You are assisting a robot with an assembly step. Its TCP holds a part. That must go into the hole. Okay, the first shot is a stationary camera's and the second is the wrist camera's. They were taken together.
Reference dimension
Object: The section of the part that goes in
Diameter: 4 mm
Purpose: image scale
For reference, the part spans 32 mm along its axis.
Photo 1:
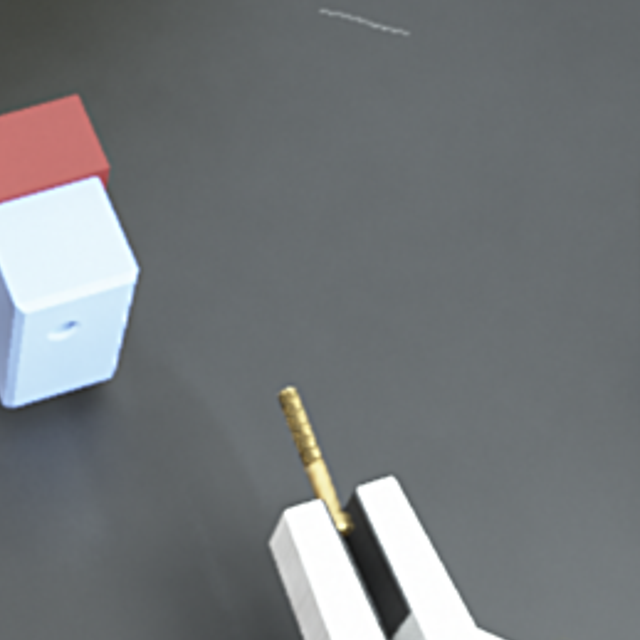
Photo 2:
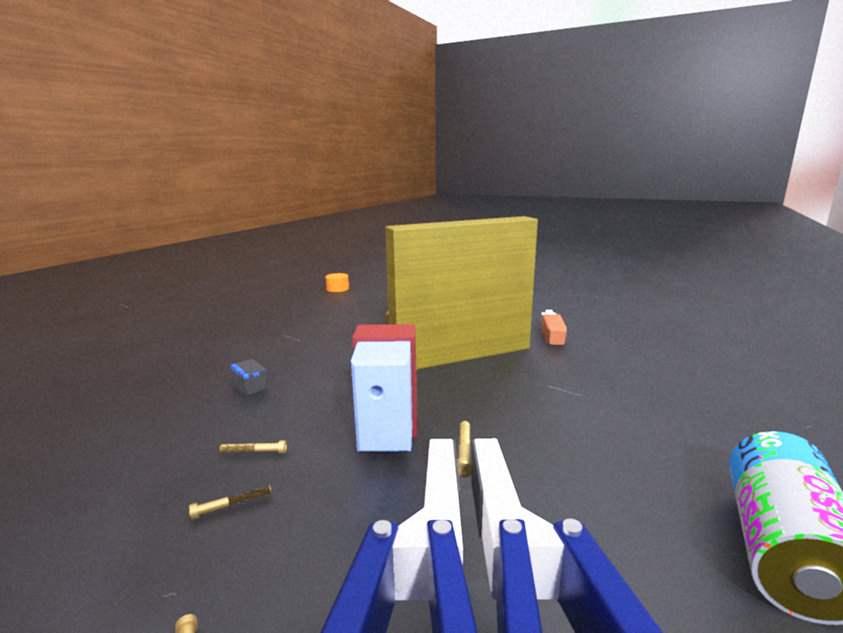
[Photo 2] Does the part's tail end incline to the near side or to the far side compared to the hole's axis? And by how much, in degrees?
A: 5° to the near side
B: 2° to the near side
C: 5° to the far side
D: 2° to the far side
A

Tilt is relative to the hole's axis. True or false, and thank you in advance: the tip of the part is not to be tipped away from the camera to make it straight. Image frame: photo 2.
True

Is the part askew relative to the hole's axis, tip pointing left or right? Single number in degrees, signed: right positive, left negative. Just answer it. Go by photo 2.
+6
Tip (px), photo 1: (286, 393)
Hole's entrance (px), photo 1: (64, 330)
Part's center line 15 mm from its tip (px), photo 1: (311, 457)
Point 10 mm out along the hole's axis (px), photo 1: (81, 372)
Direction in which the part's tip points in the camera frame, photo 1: [-0.23, -0.84, 0.50]
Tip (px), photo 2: (464, 425)
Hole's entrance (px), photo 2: (376, 392)
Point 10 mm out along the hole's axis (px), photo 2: (374, 403)
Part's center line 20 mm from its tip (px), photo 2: (464, 451)
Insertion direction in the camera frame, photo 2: [0.01, -0.32, 0.95]
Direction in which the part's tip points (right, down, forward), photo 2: [0.10, -0.24, 0.97]
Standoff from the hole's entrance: 27 mm
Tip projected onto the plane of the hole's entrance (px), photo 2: (460, 393)
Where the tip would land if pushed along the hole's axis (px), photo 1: (236, 282)

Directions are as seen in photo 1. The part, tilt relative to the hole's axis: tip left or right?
Right

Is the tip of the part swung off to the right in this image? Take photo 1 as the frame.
Yes.
